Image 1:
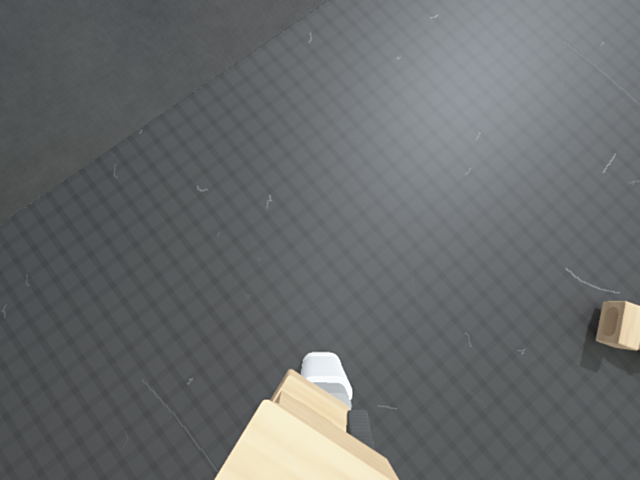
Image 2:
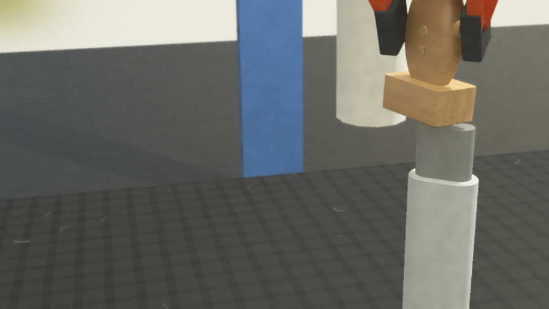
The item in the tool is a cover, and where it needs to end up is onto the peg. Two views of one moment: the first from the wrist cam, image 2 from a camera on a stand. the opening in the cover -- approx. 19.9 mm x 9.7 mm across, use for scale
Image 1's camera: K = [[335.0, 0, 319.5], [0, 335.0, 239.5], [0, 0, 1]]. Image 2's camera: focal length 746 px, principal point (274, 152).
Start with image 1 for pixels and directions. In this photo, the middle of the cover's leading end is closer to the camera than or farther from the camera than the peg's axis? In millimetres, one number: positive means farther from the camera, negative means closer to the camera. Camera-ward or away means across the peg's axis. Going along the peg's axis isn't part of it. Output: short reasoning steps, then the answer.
Image 1: leading end at (307, 407), peg at (326, 405)
Image 2: leading end at (425, 114), peg at (446, 125)
Let g be the gap along the axis, d the offset away from image 1's camera, and s the offset to the right in image 1
s ≈ -7.2 mm
In image 1 it looks -0.2 mm out along the axis: 0.27 g + 0.96 d + 0.09 s = -0.2
In image 2 it looks 3.5 mm out along the axis: 0.96 g - 0.27 d - 0.05 s = 3.5
Solving: g = 3.2 mm, d = -0.4 mm
Final answer: -0.4
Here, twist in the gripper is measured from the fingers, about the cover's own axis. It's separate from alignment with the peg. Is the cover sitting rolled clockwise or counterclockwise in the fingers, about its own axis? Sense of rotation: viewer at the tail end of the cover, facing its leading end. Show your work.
Across its leading end, its midline runs from (277, 388) to (338, 428)
Square in the fingers, that would run from (271, 408) to (343, 407)
So it's rolled about 32° clockwise
Final answer: Clockwise
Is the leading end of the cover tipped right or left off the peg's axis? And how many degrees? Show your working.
Leading end at (307, 407)
50 mm back along its center line: (315, 473)
If it were straight, that would be at (304, 474)
The difference has a component of 11.0 px right
At about 4.31 px/mm, that's 11.0 / 4.31 = 2.6 mm
Its tail end leans asin(2.6 / 50) = 3° that way, so its leading end points left
Final answer: Left, 3 degrees
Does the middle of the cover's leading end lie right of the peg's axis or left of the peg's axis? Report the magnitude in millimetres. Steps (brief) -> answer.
Leading end at (307, 407), peg at (326, 405)
Gap along the axis ≈ 3.2 mm
Pushed straight on, it lands at (307, 405)
Its miss has a component of 18.5 px left
Scale that way ≈ 2.58 px/mm
Offset = 18.5 / 2.58 = 7.2 mm
Final answer: Left, 7.2 mm
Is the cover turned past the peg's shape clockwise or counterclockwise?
clockwise
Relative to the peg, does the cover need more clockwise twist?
No.
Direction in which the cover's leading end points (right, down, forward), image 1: [-0.07, 0.19, 0.98]
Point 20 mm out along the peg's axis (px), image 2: (449, 67)
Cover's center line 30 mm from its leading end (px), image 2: (435, 26)
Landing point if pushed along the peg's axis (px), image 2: (425, 122)
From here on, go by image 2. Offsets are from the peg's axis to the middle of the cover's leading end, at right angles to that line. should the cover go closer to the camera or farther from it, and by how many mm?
closer to the camera, 1.8 mm
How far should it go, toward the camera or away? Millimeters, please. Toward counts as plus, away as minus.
+1.8 mm
